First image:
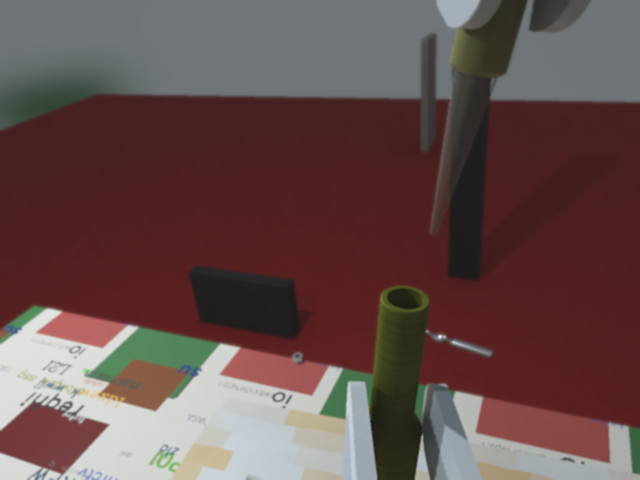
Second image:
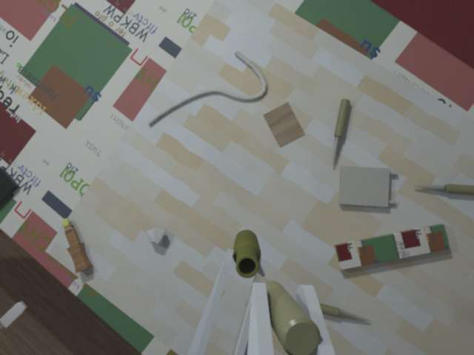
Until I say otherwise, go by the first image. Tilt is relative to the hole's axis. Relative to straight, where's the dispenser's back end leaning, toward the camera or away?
It's leaning away from the camera.
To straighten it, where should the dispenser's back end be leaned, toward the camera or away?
It should be leaned toward the camera.
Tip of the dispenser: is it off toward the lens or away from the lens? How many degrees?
Toward the lens, 3°
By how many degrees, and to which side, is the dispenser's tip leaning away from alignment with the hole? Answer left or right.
6 degrees, left
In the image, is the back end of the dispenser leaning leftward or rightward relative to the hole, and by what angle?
Rightward, 6°
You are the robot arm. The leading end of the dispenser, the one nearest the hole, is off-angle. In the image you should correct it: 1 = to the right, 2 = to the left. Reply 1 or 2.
1
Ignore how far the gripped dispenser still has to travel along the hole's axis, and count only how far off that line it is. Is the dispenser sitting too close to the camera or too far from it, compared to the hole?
Too far
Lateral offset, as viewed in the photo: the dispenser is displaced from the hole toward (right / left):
Right
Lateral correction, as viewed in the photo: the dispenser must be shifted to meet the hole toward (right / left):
Left
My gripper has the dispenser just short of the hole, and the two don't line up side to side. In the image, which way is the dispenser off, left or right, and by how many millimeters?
Right, 4 mm
